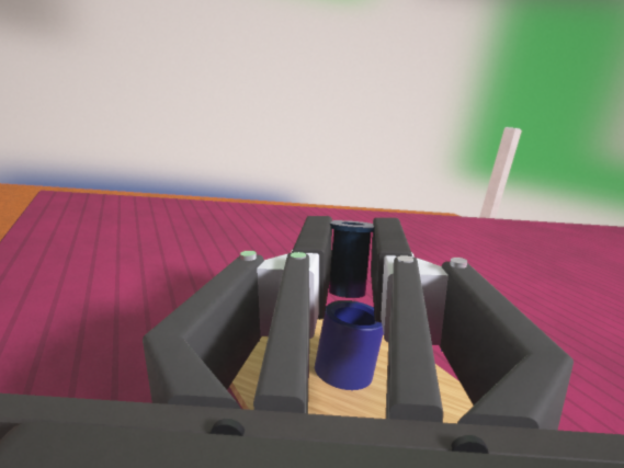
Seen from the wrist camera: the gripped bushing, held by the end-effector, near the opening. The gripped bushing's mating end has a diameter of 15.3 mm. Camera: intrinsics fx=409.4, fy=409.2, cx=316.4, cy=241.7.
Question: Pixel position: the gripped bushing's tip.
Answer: (347, 292)
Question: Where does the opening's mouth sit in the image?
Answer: (355, 313)
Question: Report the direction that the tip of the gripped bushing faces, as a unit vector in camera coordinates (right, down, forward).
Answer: [-0.07, 0.99, 0.16]
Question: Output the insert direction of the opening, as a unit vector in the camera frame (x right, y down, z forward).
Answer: [-0.16, 0.94, 0.29]
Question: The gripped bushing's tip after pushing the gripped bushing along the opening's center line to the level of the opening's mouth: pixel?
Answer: (345, 303)
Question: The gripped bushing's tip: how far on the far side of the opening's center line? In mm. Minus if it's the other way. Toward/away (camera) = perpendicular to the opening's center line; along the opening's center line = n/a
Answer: 7.4
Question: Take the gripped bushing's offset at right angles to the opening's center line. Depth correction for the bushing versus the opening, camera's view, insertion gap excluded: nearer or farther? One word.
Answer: nearer
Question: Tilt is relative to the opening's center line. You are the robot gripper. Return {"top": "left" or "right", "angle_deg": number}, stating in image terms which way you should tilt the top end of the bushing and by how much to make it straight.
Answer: {"top": "right", "angle_deg": 6}
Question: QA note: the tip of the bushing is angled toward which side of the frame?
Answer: Right
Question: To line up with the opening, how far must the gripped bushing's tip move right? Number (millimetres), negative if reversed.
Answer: 5.0
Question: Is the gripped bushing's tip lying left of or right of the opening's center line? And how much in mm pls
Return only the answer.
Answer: 5.0 mm left
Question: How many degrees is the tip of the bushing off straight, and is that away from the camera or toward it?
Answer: 7°, toward the camera
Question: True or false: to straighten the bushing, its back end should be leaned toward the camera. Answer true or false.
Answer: true
